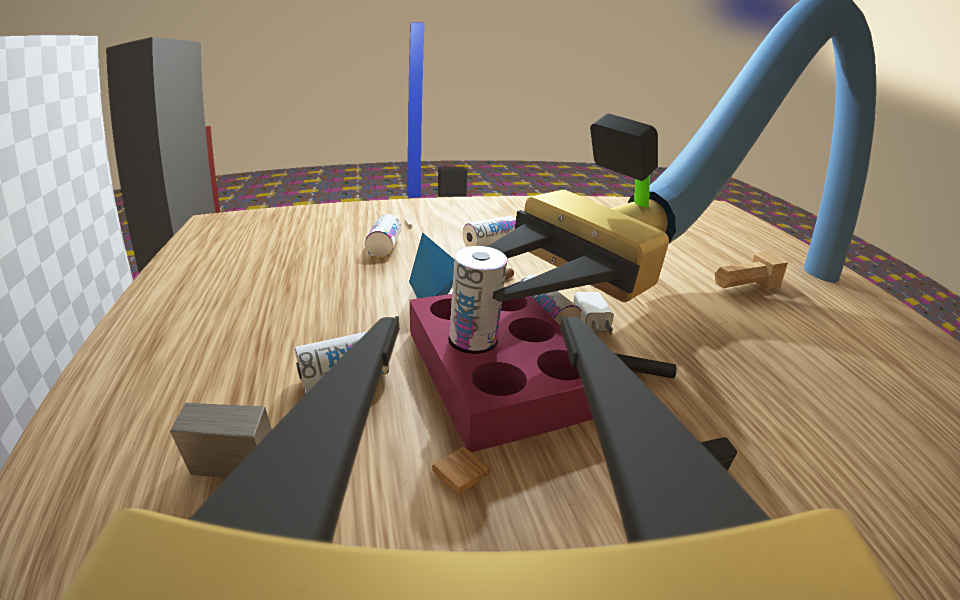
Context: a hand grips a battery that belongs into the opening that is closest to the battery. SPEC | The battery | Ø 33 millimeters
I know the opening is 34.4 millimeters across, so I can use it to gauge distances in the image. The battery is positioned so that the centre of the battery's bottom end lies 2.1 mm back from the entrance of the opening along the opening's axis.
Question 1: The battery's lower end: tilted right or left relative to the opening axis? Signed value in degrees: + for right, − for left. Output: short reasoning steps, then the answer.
Lower end at [473, 336]
50 mm back along its center line: [479, 272]
If it were straight, that would be at [476, 270]
The difference has a component of 3.1 px right
At about 1.57 px/mm, that's 3.1 / 1.57 = 2.0 mm
Its upper end leans asin(2.0 / 50) = 2° that way, so its lower end points left
Answer: -2
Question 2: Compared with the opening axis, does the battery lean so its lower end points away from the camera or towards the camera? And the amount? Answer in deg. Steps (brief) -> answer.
If it were straight, the battery would be seen about 57° from end-on
It's seen about 54° from end-on
Its upper end leans 57 - 54 = 3° towards the camera, so its lower end points away from the camera
Answer: 3° away
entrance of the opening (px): [473, 339]
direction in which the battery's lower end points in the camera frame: [-0.09, 0.85, 0.52]
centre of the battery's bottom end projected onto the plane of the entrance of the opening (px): [473, 338]
